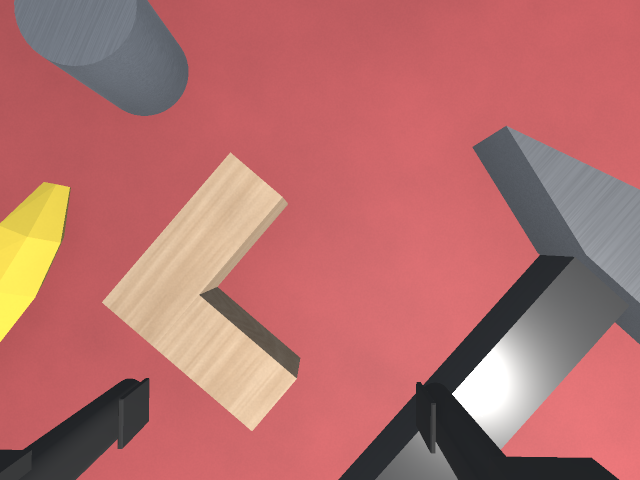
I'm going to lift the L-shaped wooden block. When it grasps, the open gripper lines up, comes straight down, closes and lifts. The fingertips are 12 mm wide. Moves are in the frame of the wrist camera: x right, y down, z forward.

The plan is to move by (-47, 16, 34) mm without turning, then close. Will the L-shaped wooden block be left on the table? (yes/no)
yes

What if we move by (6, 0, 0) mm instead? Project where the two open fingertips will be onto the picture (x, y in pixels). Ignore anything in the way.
(169, 399) and (435, 403)
